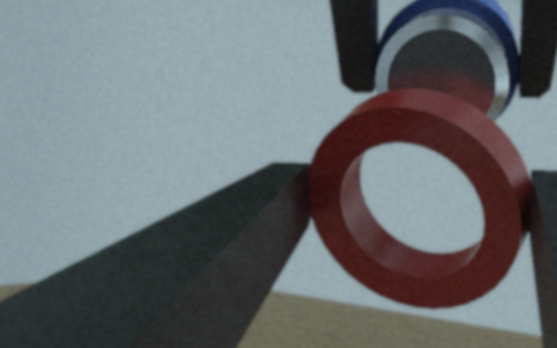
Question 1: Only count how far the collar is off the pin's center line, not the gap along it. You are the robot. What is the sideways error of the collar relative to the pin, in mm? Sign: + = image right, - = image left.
-1.8 mm
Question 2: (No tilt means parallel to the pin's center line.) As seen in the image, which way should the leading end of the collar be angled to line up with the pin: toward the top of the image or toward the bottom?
bottom
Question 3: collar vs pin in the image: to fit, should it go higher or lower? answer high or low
high
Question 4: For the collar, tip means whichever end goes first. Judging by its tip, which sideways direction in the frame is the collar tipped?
Right
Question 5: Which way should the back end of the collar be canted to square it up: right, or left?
It should be canted right.
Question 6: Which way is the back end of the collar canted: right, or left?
It's canted left.
